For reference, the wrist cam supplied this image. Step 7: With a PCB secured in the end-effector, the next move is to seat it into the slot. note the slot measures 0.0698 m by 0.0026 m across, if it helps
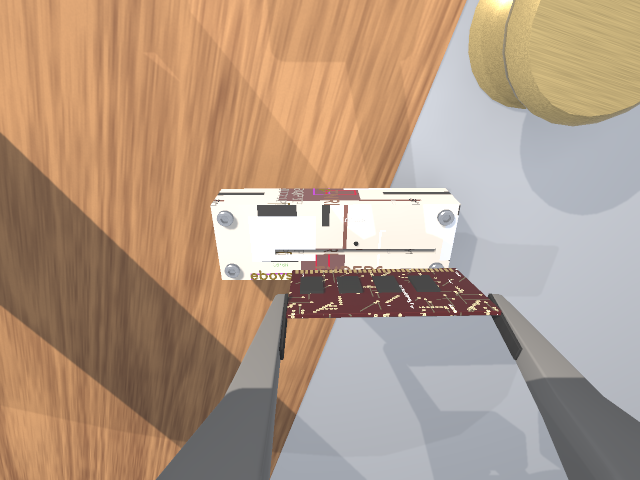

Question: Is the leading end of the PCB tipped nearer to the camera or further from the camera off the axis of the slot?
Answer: Further
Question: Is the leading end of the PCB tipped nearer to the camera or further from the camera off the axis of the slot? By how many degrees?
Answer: Further, 11 degrees
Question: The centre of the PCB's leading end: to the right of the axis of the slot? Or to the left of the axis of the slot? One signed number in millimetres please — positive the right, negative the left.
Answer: 6.0
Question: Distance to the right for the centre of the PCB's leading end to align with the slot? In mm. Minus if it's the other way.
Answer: -6.0
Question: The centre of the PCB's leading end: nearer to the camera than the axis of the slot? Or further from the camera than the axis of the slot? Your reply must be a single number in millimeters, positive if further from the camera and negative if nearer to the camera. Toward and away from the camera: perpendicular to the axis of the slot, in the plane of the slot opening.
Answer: 6.4
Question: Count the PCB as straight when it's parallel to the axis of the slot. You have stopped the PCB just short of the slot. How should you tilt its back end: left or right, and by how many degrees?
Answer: Left, 4°
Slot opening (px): (355, 251)
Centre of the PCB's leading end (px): (374, 270)
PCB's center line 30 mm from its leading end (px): (389, 303)
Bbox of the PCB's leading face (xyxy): [295, 267, 452, 273]
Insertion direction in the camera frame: [-0.01, -0.47, 0.88]
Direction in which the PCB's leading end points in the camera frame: [-0.02, -0.29, 0.96]
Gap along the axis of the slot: 7.9 mm
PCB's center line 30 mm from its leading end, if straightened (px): (386, 317)
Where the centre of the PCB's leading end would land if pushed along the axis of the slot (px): (371, 260)
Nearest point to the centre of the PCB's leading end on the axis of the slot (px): (357, 261)
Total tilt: 11 degrees
